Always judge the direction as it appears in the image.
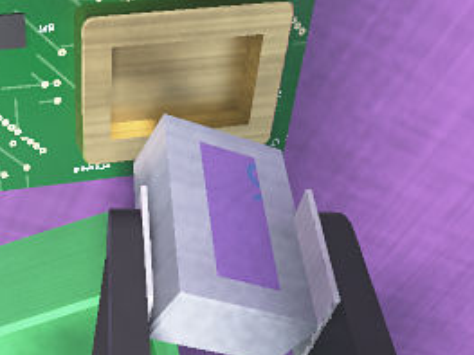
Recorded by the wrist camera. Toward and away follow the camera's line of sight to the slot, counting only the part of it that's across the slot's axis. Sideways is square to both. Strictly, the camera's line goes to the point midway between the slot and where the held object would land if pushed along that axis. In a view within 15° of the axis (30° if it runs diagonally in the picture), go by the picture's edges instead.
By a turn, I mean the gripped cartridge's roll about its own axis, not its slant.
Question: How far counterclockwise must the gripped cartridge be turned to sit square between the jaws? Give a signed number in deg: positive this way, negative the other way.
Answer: 19.7

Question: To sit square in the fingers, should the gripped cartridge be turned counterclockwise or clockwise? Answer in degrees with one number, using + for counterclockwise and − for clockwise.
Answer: 19.7

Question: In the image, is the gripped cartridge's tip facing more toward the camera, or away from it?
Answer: away
